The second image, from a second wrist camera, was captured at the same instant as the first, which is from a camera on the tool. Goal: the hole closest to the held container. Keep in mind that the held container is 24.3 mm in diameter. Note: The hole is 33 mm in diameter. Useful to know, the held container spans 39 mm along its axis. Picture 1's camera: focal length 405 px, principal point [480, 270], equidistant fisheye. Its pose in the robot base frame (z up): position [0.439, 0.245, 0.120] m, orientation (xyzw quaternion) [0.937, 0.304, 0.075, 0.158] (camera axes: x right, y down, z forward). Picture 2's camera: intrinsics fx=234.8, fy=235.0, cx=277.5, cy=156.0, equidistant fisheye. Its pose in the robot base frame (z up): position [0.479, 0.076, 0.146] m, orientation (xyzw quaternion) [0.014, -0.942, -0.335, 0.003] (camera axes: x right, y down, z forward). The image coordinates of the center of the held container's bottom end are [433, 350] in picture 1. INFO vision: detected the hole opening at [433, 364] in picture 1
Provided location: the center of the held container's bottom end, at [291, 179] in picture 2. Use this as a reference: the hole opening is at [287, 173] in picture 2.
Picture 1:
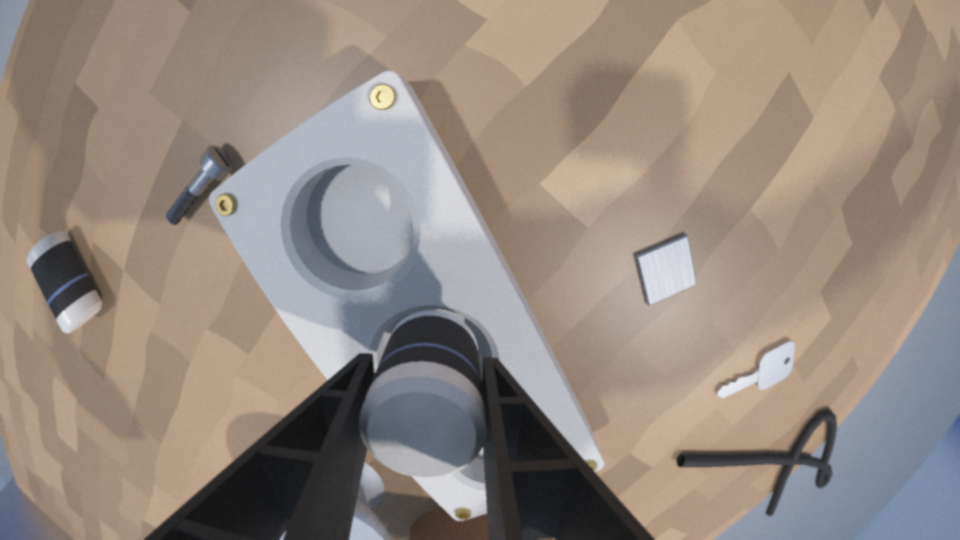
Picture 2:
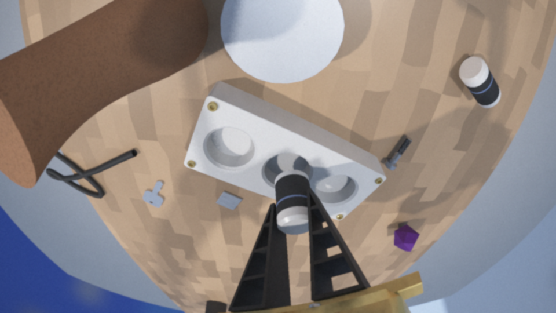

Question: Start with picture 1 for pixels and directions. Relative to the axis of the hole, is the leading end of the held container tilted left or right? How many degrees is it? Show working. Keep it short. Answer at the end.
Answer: Leading end at [433, 350]
30 mm back along its center line: [424, 411]
If it were straight, that would be at [425, 423]
The difference has a component of 1.6 px left
At about 4.87 px/mm, that's 1.6 / 4.87 = 0.3 mm
Its back end leans asin(0.3 / 30) = 1° that way, so its leading end points right
Answer: 1 degree right

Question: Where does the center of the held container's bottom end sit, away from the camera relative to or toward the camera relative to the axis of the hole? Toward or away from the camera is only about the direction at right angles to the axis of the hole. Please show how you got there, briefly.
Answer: Picture 1: leading end at [433, 350], hole at [433, 364]
Picture 2: leading end at [291, 179], hole at [287, 173]
Let g be the gap along the axis, d the offset away from picture 1's camera, and s the offset to the right in picture 1
s ≈ -0.6 mm
In picture 1 it looks -4.0 mm out along the axis: 0.55 g + 0.83 d = -4.0
In picture 2 it looks 4.4 mm out along the axis: 0.69 g - 0.67 d + 0.29 s = 4.4
Solving: g = 1.2 mm, d = -5.6 mm
Answer: toward

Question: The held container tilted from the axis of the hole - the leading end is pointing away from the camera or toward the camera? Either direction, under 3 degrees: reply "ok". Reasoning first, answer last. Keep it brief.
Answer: If it were straight, the held container would be seen about 31° from end-on
It's seen about 25° from end-on
Its back end leans 31 - 25 = 6° toward the camera, so its leading end points away from the camera
Answer: away

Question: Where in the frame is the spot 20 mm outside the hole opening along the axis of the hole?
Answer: [429, 410]

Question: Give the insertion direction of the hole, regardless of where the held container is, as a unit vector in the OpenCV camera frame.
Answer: [-0.04, -0.34, 0.94]

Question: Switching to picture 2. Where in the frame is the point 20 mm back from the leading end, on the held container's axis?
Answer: [294, 202]

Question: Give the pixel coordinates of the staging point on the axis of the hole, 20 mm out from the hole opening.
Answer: [288, 194]

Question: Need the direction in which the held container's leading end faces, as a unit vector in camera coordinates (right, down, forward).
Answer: [-0.05, -0.70, 0.71]

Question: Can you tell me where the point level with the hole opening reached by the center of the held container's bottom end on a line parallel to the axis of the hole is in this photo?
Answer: [291, 178]

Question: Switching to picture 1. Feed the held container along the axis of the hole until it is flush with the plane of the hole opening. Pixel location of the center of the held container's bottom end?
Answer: [433, 347]
